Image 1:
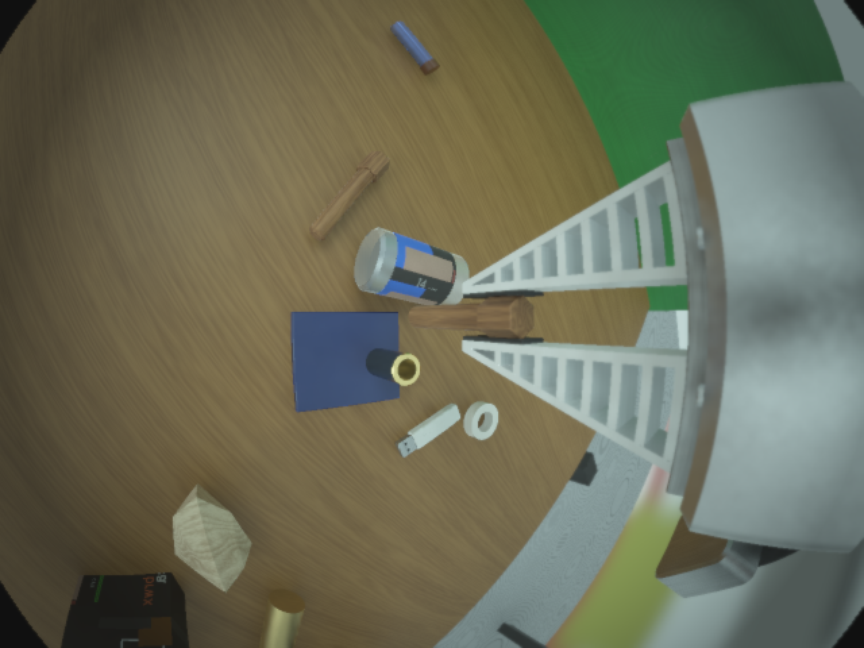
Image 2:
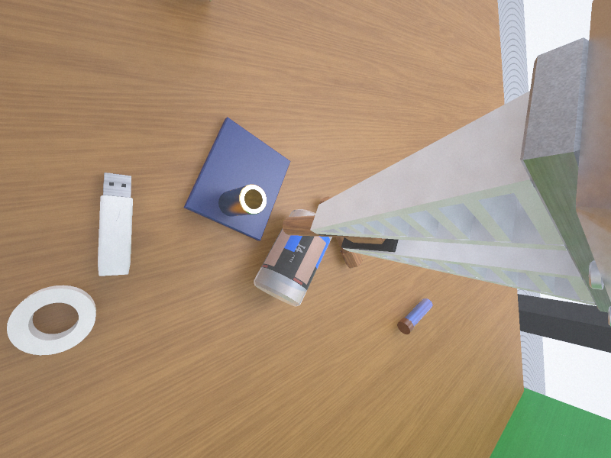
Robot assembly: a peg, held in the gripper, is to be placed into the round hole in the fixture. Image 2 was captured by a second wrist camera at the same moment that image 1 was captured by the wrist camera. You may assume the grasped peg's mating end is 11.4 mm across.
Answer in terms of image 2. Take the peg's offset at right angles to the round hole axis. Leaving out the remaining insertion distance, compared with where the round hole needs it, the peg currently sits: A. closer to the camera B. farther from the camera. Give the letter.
B
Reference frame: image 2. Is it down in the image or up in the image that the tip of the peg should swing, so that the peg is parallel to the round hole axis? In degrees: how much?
0.0 deg
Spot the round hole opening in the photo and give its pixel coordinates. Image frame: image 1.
(407, 369)
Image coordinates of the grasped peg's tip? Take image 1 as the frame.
(416, 317)
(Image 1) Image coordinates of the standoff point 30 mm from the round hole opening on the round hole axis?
(442, 378)
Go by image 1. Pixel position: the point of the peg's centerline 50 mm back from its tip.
(485, 317)
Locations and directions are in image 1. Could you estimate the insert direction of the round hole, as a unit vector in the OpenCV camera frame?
[-0.61, 0.00, 0.79]
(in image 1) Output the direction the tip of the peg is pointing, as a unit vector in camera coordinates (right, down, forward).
[-0.61, 0.00, 0.79]
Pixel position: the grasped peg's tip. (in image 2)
(288, 226)
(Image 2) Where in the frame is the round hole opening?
(253, 199)
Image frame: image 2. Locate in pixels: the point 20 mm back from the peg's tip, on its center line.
(308, 225)
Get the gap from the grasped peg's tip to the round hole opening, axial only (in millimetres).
1.5 mm
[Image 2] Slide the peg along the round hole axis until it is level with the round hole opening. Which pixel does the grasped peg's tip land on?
(287, 226)
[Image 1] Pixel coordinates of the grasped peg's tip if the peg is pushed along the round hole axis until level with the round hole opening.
(414, 317)
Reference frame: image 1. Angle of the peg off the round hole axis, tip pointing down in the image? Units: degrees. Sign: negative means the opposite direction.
0.0
